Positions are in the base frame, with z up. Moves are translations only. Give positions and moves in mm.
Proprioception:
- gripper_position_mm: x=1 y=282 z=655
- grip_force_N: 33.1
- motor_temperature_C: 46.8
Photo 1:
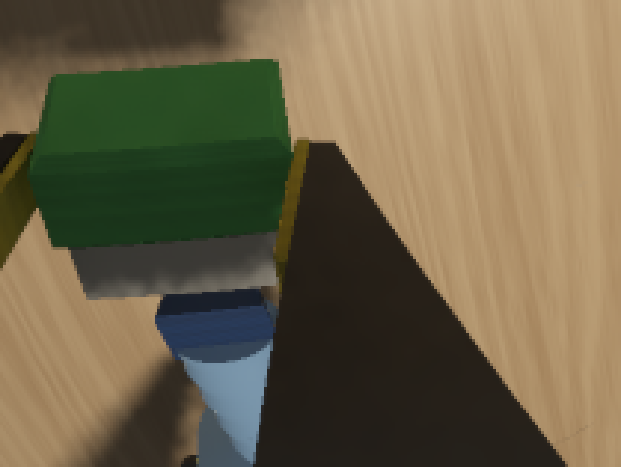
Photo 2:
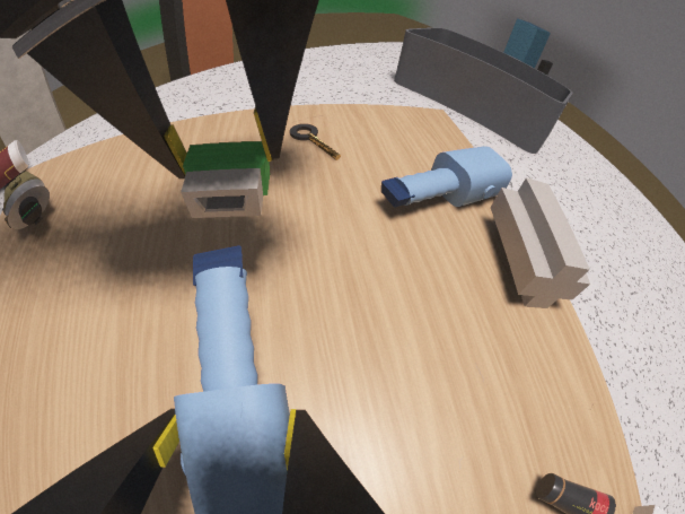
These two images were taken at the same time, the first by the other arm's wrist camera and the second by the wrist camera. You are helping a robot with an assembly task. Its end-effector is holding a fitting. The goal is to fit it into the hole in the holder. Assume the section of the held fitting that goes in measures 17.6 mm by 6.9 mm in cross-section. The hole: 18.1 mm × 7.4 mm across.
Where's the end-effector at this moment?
x=1 y=282 z=655
